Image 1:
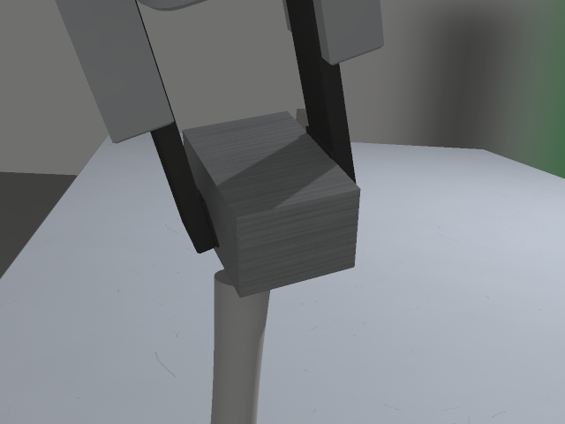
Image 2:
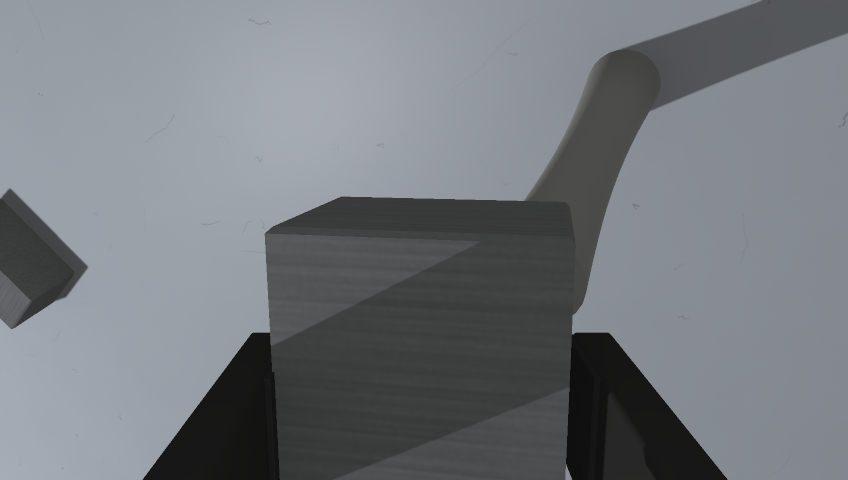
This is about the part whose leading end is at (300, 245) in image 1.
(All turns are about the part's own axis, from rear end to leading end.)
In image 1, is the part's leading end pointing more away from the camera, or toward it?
toward

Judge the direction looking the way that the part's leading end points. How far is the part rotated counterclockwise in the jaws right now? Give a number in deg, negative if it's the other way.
11

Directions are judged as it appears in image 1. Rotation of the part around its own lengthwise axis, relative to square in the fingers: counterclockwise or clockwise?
clockwise
